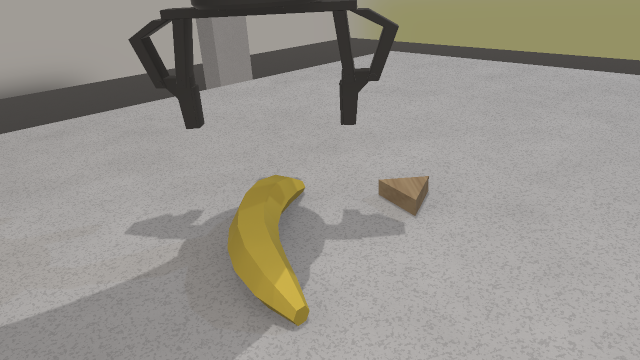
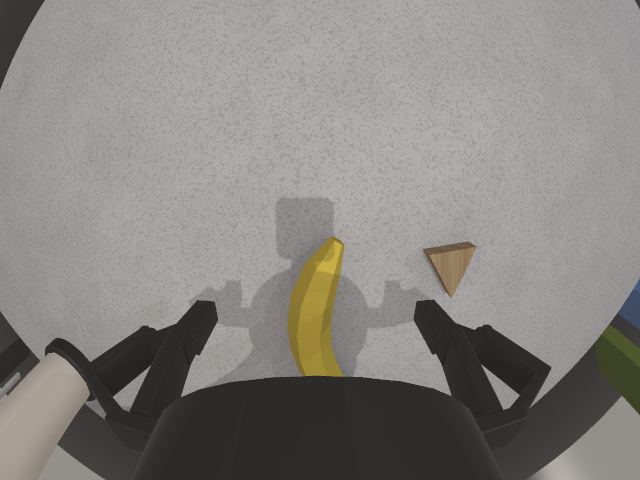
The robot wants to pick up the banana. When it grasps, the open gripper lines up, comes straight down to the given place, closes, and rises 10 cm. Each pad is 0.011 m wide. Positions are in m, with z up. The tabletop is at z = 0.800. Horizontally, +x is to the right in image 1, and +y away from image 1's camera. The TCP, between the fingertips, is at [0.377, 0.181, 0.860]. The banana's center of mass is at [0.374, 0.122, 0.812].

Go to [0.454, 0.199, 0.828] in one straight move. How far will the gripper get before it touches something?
All the way
